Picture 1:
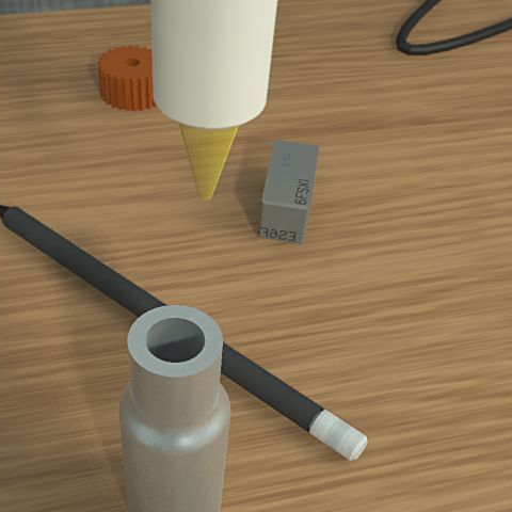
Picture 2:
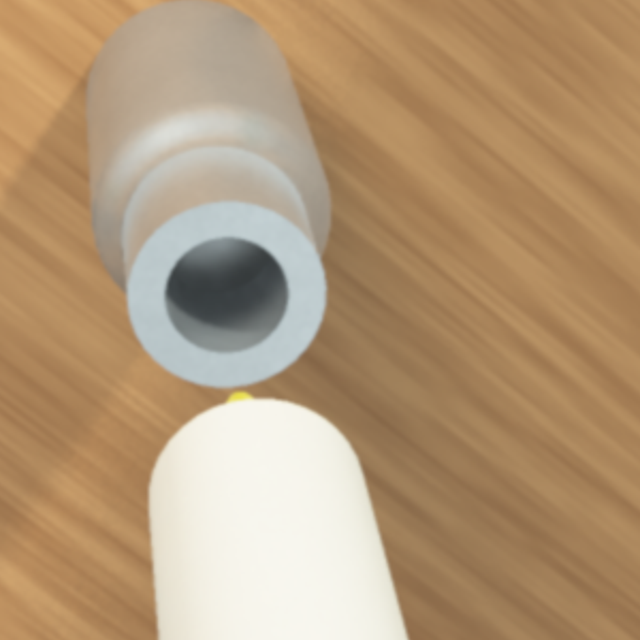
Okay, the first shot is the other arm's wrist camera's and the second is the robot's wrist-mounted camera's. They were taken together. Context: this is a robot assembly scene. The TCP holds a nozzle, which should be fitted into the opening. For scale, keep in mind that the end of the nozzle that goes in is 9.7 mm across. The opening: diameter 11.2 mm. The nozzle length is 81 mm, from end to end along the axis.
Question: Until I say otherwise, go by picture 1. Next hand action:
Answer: Move the nozzle 4.4 mm to the left and 1.5 mm away from the viewer. Then slide it straight in.
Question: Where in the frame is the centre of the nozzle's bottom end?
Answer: x=205, y=196
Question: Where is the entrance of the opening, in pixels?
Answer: x=175, y=339
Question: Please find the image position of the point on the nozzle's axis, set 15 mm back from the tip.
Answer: x=209, y=104
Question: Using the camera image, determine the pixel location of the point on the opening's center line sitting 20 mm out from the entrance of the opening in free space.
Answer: x=175, y=259
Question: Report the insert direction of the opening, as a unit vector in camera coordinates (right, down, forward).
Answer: [-0.04, 0.61, 0.79]
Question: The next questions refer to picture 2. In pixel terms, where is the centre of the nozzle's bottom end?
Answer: x=240, y=403
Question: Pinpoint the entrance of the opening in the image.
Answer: x=226, y=295
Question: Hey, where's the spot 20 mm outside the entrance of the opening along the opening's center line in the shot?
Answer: x=243, y=383
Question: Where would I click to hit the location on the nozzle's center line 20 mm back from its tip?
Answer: x=260, y=522
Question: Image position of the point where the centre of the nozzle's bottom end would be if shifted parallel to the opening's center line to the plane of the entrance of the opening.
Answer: x=211, y=249
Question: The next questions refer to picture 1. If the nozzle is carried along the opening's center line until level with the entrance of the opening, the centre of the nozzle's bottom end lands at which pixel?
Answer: x=198, y=346
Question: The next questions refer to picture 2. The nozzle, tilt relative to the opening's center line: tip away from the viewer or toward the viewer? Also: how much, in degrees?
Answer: 0°
